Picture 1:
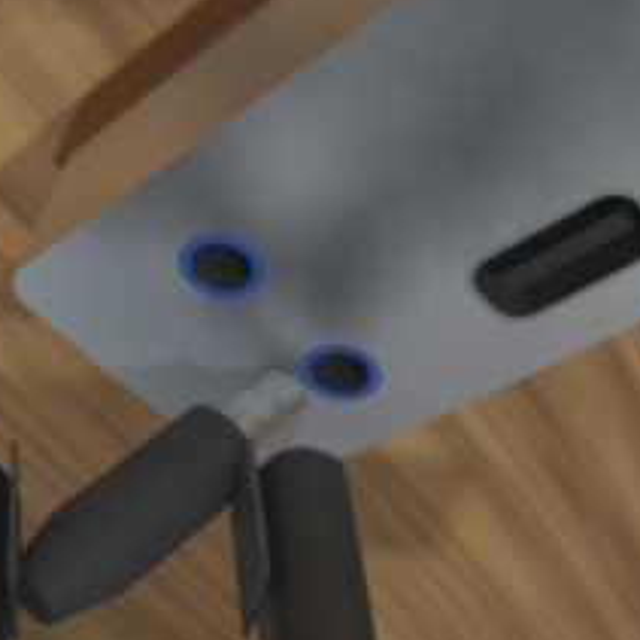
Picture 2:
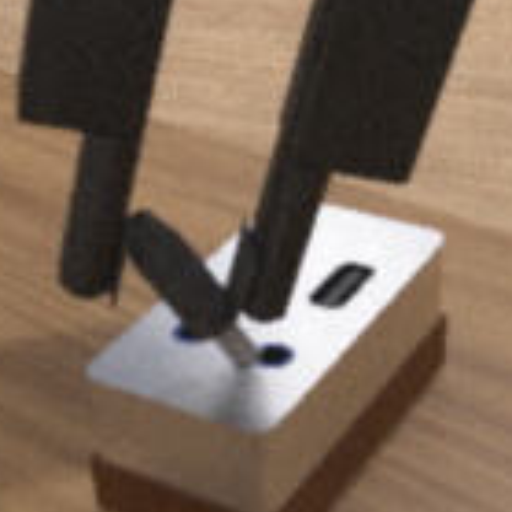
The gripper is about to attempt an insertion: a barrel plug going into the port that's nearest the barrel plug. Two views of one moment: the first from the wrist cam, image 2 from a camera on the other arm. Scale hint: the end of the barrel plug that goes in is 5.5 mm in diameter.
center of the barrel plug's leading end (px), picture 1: (291, 388)
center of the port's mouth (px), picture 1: (340, 373)
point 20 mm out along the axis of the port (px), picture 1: (309, 537)
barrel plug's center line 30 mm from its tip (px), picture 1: (76, 560)
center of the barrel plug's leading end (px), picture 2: (250, 361)
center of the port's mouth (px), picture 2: (273, 355)
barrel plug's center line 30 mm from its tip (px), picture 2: (153, 246)
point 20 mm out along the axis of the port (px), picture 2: (268, 262)
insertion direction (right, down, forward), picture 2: [0.08, 0.79, 0.61]
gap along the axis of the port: 1.1 mm
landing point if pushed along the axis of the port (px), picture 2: (250, 366)
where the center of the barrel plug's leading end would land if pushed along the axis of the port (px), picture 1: (293, 380)
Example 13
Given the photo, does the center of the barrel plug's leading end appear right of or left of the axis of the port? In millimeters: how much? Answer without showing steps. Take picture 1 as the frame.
left, 4.6 mm
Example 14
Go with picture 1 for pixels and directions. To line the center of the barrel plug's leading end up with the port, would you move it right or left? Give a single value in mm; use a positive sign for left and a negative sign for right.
-4.6
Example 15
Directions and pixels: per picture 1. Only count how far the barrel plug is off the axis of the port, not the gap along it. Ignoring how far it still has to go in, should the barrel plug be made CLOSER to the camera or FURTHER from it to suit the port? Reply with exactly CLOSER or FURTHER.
CLOSER
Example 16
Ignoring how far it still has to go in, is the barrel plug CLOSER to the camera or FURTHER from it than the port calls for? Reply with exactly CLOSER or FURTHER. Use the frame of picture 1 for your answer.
FURTHER
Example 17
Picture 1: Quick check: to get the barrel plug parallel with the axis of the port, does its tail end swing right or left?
right
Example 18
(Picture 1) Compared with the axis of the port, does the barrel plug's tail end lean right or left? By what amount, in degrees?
left, 30 deg
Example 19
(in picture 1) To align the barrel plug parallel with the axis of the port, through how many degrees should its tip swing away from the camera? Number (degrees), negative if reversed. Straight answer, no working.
-3
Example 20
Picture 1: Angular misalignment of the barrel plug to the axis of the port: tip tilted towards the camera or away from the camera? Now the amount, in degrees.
away, 3 deg
